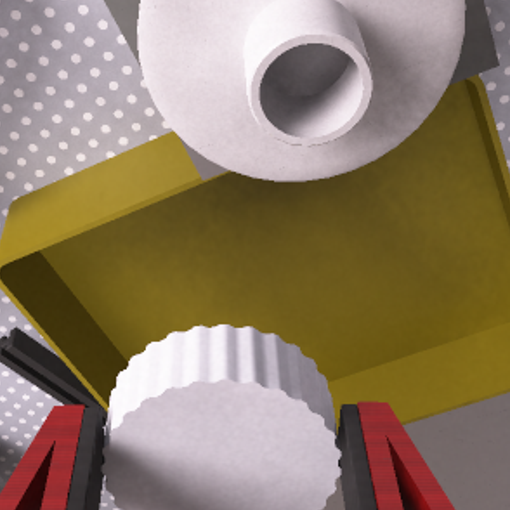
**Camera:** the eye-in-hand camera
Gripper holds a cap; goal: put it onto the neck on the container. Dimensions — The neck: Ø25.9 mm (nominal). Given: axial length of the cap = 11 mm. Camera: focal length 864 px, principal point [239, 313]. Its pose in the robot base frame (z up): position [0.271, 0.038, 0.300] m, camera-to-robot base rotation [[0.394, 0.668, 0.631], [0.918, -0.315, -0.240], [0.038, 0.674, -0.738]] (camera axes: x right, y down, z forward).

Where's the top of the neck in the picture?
[311, 92]
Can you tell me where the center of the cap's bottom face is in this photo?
[221, 413]
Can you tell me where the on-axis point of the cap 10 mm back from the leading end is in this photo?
[221, 463]
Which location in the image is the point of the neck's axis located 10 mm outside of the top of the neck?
[316, 117]
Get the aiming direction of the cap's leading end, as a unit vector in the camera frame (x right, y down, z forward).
[-0.02, -0.59, 0.81]
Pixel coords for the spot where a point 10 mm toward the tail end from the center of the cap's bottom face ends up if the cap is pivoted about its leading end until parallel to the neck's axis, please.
[222, 469]
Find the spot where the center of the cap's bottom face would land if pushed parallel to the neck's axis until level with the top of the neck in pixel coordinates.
[213, 135]
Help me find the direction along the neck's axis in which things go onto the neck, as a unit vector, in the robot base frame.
[0.00, 0.00, -1.00]
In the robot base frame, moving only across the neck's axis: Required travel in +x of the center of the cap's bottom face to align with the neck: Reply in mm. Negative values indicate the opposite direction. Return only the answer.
-1
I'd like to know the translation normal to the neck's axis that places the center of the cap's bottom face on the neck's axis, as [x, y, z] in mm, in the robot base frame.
[-0.7, 22.3, 0.0]
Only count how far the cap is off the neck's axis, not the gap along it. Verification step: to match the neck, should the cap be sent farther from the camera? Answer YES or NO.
NO
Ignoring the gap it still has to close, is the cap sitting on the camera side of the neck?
No
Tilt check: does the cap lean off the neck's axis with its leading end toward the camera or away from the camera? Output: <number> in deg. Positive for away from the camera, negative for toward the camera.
6
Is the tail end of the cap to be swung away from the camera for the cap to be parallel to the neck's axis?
yes
